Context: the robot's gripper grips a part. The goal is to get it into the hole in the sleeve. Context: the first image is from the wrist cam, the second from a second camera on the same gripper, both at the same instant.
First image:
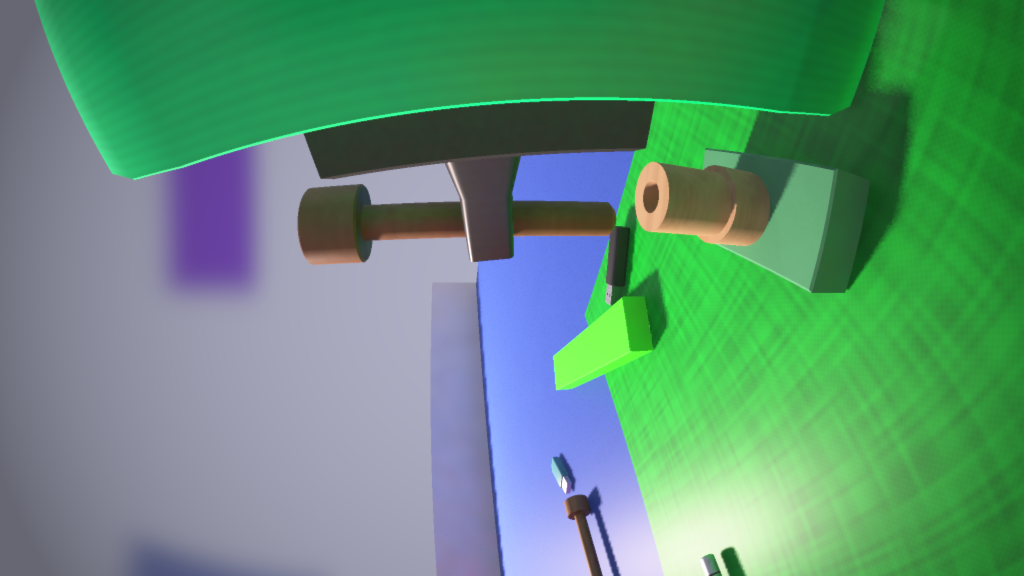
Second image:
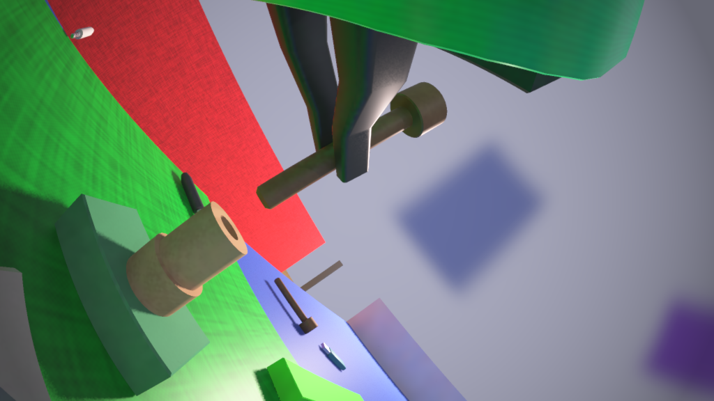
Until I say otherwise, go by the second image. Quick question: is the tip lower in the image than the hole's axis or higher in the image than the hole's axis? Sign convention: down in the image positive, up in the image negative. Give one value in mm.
-1.5
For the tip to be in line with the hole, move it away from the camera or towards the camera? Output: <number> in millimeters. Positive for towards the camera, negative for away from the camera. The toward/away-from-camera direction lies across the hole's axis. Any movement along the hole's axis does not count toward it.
+6.9
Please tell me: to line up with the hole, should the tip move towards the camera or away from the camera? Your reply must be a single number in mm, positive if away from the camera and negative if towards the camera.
-6.9
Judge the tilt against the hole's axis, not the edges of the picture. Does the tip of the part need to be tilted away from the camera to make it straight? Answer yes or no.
yes
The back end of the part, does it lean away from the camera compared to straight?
Yes
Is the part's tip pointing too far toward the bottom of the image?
No
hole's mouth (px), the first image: x=650, y=196
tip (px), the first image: x=611, y=219
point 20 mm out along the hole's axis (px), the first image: x=580, y=190
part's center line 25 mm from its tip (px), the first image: x=513, y=218
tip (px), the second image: x=260, y=200
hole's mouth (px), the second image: x=229, y=227
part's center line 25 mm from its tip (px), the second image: x=325, y=161
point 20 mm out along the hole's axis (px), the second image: x=283, y=190
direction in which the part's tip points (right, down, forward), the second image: [-0.81, 0.53, -0.26]
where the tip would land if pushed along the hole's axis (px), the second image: x=230, y=221
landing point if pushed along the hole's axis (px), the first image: x=653, y=222
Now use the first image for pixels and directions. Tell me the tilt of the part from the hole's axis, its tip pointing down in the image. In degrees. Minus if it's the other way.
-3
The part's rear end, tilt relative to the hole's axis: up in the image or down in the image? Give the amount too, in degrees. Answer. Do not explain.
3 degrees down
